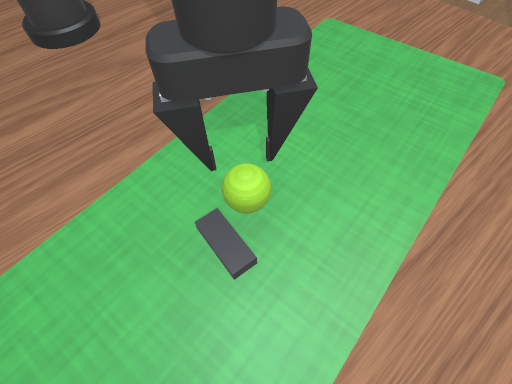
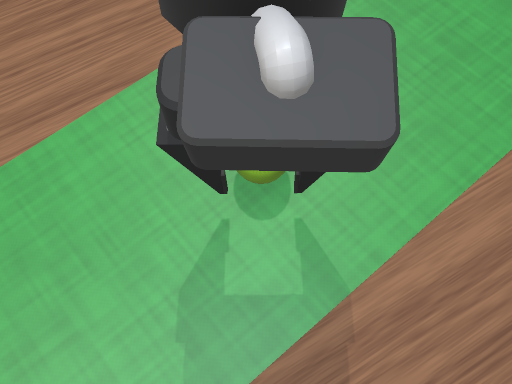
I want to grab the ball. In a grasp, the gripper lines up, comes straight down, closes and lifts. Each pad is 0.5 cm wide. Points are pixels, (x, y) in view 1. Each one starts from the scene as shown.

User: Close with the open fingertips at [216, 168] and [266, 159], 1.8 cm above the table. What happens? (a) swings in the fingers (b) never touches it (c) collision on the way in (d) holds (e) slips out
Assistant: b

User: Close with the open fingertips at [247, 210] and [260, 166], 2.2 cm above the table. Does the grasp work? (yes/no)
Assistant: yes

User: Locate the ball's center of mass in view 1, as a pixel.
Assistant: [246, 188]
